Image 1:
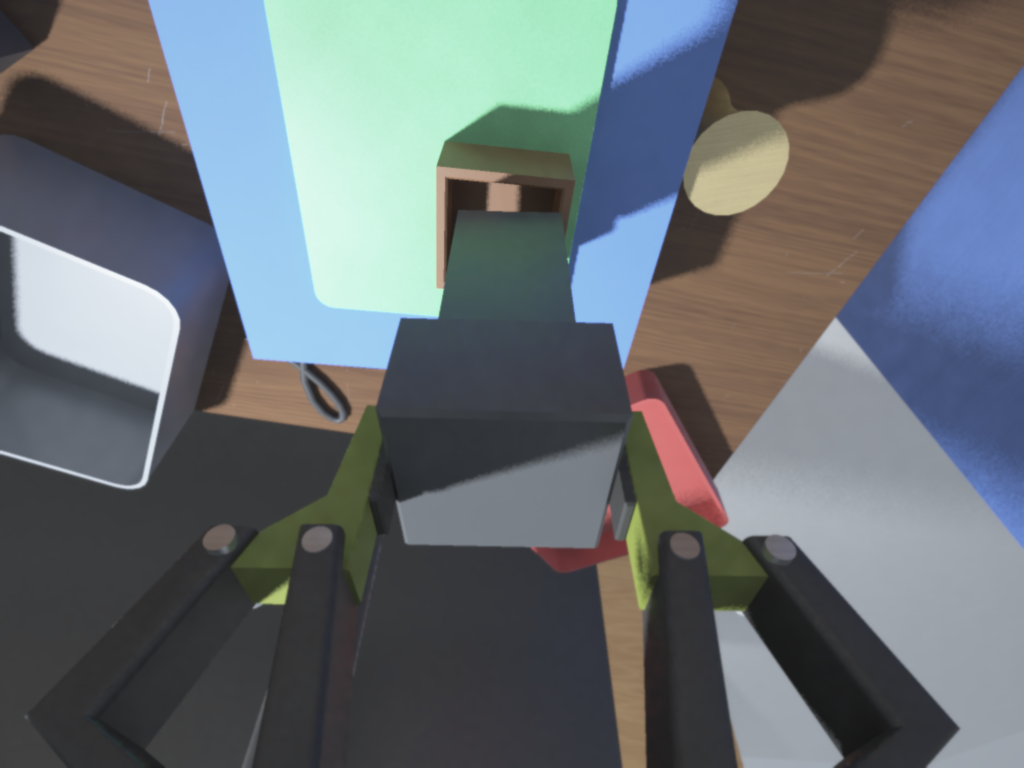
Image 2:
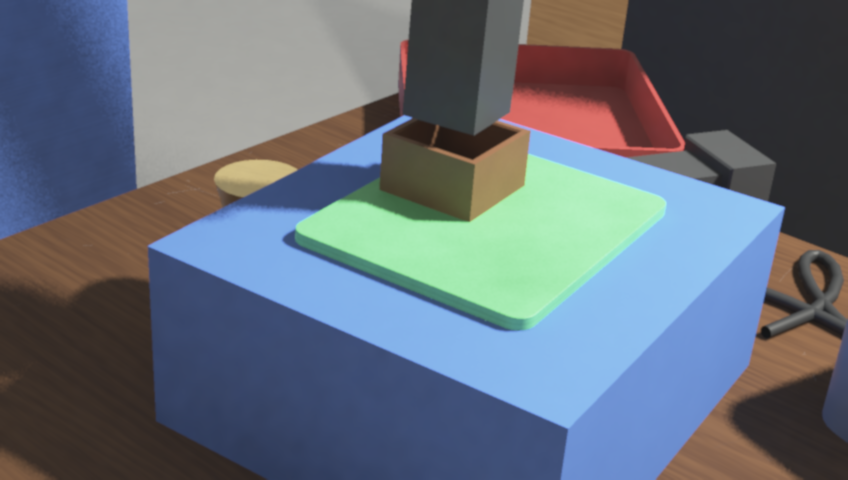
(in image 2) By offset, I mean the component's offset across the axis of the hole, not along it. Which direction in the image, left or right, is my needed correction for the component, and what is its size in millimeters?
Right, 0.9 mm
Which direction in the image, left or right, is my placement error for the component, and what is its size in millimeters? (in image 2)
Left, 0.9 mm
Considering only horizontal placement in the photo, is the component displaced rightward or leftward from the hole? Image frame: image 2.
It's displaced leftward.
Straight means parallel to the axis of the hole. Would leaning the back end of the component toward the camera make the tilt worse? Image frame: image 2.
No
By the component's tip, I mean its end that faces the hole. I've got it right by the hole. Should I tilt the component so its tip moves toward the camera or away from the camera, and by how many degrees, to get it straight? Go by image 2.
Tip away from the camera, 2°
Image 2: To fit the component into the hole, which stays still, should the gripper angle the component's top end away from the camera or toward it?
Angle the top end 2 degrees toward the camera.
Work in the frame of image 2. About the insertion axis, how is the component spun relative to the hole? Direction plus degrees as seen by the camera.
CCW 4°
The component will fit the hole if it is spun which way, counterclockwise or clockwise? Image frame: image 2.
clockwise
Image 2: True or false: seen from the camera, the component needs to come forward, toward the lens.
True
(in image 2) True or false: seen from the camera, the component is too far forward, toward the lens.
False
